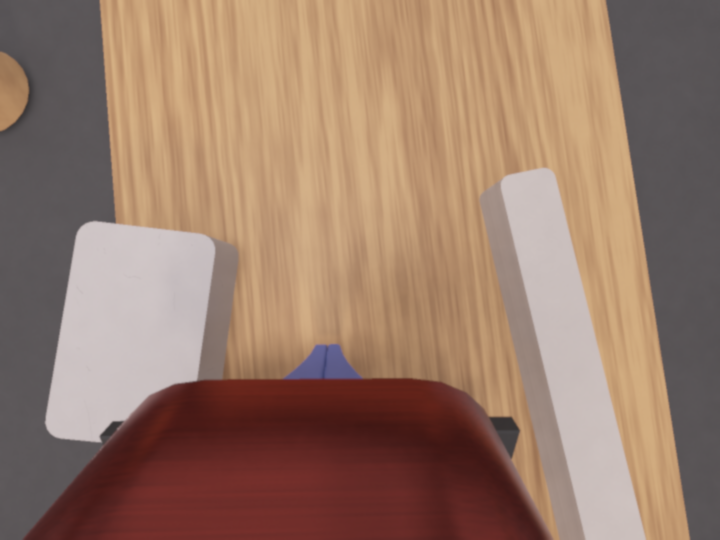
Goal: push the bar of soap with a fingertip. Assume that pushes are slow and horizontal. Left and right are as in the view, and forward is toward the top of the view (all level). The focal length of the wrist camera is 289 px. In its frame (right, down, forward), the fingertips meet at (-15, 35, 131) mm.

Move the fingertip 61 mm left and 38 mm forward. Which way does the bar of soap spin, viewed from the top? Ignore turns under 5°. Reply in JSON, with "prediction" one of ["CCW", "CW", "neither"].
{"prediction": "CCW"}

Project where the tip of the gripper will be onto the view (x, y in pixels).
(193, 263)

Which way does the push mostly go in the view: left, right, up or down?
left

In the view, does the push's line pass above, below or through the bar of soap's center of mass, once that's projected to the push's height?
Above it
